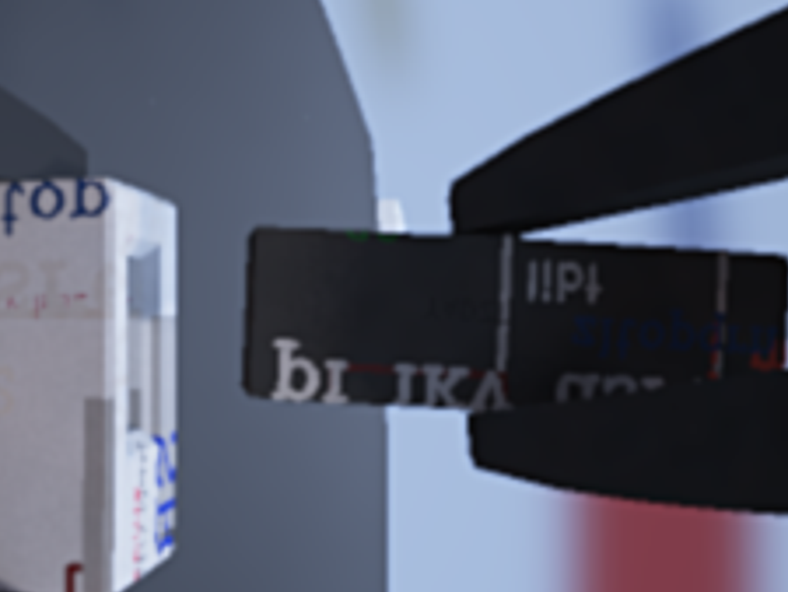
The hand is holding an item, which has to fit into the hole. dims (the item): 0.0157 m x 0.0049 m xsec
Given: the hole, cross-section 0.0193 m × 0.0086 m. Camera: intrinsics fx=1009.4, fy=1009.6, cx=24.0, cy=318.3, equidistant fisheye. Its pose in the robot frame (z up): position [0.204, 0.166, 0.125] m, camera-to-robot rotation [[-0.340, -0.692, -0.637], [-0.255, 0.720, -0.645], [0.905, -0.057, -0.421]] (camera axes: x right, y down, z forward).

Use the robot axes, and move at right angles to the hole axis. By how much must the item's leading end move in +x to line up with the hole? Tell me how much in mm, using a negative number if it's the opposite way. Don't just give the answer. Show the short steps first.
Move down in the image ≈ 3.5 mm, along [-0.68, 0.73, -0.06]
Move away from the camera ≈ 10.4 mm, along [-0.73, -0.68, 0.00]
x: 3.5 × -0.68 + 10.4 × -0.73 = -10.0 mm
=> -10.0
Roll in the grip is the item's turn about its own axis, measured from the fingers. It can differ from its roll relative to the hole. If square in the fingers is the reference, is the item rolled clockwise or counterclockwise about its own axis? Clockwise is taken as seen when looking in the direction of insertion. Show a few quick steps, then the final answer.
Across its tip, its midline runs from (242, 383) to (248, 237)
Square in the fingers, that would run from (240, 383) to (250, 240)
So it's rolled about 14° counterclockwise
=> counterclockwise
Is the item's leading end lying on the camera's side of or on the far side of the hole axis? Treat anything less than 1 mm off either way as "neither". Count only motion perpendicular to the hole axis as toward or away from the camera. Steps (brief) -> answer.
Tip at (246, 310), hole at (144, 345)
Gap along the axis ≈ 13.6 mm
Pushed straight in, it lands at (111, 311)
Its miss has a component of 33.3 px towards the camera
Scale that way ≈ 3.22 px/mm
Offset = 33.3 / 3.22 = 10.3 mm
=> camera's side
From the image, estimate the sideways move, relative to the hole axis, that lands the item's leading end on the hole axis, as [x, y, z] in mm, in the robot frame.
[-9.9, -4.6, -0.1]
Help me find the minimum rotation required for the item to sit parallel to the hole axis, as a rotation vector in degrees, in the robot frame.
[-2, 6, 0]
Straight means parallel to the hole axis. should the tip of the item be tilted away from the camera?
yes
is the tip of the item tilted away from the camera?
no
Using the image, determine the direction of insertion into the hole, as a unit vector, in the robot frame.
[0.04, -0.04, -1.00]
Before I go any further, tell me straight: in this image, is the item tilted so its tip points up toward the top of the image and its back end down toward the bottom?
Yes
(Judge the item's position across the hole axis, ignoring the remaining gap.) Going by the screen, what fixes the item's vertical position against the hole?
Bring it lower
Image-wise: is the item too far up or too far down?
Too far up
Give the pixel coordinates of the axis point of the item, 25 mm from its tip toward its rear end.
(510, 324)
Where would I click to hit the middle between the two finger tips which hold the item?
(468, 326)
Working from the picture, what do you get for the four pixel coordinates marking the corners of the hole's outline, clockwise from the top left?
(131, 253), (156, 257), (155, 430), (130, 438)
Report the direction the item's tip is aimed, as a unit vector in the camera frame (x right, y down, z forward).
[-0.94, -0.05, 0.33]
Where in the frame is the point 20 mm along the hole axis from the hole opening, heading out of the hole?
(328, 346)
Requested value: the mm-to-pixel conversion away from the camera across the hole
2.9
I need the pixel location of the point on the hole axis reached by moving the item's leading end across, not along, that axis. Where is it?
(267, 346)
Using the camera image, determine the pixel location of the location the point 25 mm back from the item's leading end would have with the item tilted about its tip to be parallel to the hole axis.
(513, 310)
